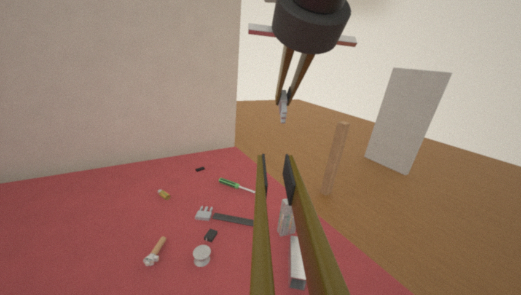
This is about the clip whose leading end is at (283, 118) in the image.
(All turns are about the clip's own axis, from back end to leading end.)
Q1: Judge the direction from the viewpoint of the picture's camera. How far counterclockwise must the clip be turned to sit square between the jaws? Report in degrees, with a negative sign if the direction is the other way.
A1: -8.3
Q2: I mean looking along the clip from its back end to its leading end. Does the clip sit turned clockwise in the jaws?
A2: yes
